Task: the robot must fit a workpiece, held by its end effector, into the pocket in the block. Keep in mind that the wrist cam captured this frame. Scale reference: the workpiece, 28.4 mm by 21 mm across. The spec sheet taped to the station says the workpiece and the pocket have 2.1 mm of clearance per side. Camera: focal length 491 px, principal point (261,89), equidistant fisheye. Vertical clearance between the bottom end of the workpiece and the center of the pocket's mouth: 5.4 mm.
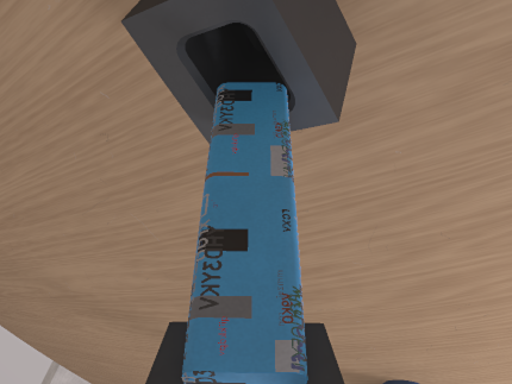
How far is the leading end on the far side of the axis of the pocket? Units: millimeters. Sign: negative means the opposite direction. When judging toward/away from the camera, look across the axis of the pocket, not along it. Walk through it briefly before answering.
Leading end at (252,121), pocket at (235,76)
Gap along the axis ≈ 5.4 mm
Pushed straight in, it lands at (257,110)
Its miss has a component of 21.4 px away from the camera
Scale that way ≈ 2.3 px/mm
Offset = 21.4 / 2.3 = 9.3 mm
=> 9.3
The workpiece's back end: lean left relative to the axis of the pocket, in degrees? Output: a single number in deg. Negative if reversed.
-12
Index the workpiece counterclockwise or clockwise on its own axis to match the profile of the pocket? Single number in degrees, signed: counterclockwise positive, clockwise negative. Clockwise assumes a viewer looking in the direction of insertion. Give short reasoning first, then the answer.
Across its leading end, its midline runs from (218,121) to (285,121)
Matched to the pocket, that would run from (223,133) to (282,108)
So it's rolled about 28° clockwise
=> 28
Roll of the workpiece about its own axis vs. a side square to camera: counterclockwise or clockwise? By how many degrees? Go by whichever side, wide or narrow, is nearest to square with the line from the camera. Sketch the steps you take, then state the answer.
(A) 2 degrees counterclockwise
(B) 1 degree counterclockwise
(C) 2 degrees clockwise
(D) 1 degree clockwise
Across its leading end, its midline runs from (218,121) to (285,121)
Square to the camera, that would run from (218,120) to (285,122)
So it's rolled about 2° counterclockwise
=> A
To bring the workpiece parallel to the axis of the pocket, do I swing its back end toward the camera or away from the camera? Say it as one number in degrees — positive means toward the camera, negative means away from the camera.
-13
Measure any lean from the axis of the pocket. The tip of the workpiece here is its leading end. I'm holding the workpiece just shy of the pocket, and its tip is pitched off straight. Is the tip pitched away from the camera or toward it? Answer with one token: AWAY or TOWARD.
AWAY
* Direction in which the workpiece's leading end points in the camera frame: [0.00, -0.53, 0.85]
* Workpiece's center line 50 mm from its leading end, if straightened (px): (194,255)
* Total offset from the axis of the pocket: 14.1 mm
